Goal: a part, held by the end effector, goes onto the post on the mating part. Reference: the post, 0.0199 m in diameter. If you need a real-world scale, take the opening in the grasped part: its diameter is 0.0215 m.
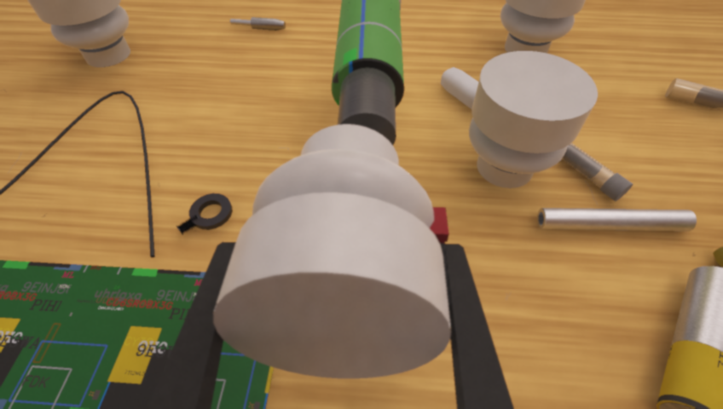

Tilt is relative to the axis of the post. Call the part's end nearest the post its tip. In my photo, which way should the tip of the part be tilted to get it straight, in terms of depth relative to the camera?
Toward the camera

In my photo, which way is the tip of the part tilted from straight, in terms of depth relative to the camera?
Away from the camera

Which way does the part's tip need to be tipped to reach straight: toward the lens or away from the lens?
Toward the lens, by 5°.

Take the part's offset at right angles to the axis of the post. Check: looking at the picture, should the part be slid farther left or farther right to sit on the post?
Farther right

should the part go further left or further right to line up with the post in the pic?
further right
